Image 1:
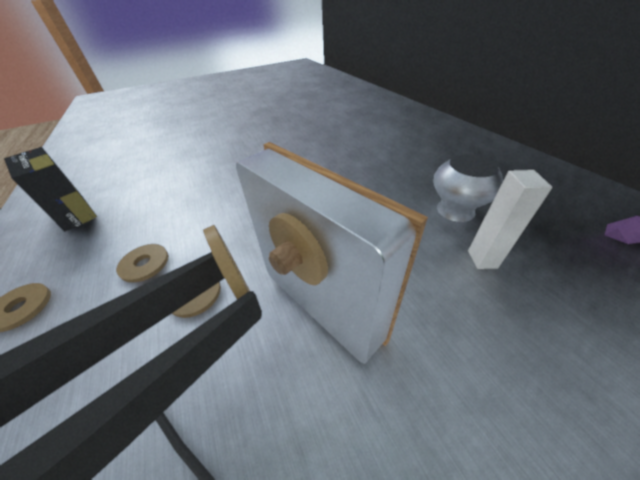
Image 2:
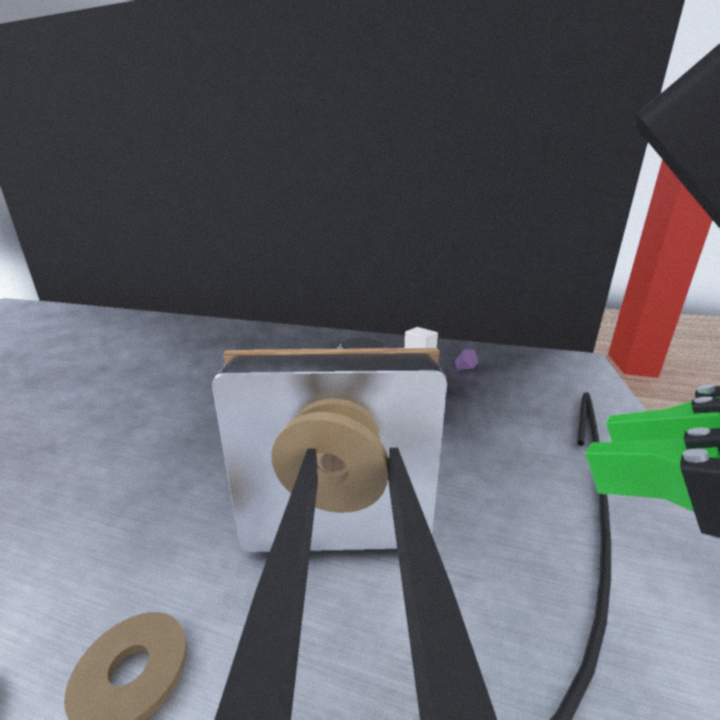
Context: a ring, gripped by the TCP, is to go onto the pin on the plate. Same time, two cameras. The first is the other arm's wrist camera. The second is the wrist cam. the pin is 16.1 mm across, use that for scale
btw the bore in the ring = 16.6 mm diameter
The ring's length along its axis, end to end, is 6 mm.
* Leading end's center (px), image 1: (237, 268)
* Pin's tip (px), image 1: (275, 265)
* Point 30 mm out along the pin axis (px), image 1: (229, 298)
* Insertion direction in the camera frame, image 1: [0.72, -0.51, 0.47]
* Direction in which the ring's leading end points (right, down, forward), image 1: [0.85, -0.44, 0.29]
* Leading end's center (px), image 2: (331, 460)
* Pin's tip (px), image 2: (332, 462)
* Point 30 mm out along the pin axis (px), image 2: (330, 509)
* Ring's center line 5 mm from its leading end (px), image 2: (328, 468)
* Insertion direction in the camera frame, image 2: [-0.03, -0.39, 0.92]
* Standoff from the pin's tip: 20.3 mm
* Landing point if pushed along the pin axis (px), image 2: (333, 432)
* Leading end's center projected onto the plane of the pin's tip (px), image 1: (270, 246)

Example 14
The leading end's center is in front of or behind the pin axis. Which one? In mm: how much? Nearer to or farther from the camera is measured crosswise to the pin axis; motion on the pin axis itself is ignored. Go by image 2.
In front, 17.0 mm

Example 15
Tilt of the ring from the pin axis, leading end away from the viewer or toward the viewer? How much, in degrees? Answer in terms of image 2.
Toward, 5 degrees

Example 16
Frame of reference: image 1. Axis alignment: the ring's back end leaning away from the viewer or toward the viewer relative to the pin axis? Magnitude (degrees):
Away, 11 degrees

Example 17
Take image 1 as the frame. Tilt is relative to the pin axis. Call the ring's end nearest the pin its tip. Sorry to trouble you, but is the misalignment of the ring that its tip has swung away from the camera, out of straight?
No
